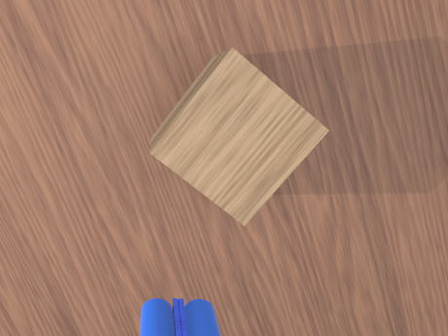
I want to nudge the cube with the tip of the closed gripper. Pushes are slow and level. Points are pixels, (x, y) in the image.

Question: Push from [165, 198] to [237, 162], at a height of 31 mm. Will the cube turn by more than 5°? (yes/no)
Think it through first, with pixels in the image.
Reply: In the image, it goes mostly right.
The center of mass is at [227, 134].
The push's line passes below the center of mass.
Pushing right, below the center of mass, turns it counterclockwise.
Answer: yes
